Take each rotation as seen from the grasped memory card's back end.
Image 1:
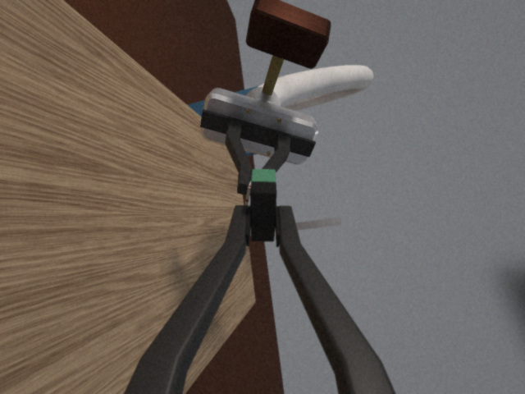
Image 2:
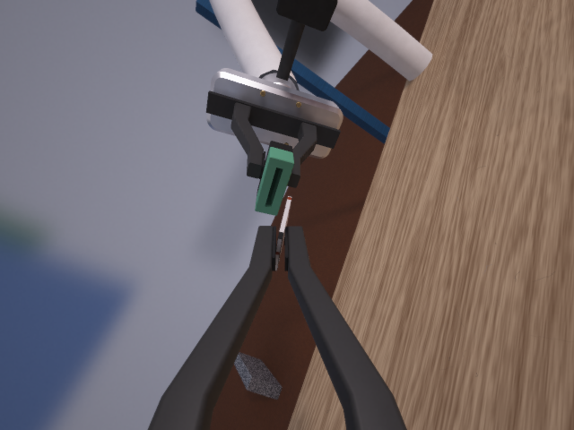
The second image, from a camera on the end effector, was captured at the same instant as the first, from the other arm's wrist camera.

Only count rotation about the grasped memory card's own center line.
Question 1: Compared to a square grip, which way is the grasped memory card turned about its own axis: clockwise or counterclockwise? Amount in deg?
clockwise, 6°
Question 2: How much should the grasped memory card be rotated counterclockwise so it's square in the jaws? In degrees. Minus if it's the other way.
6
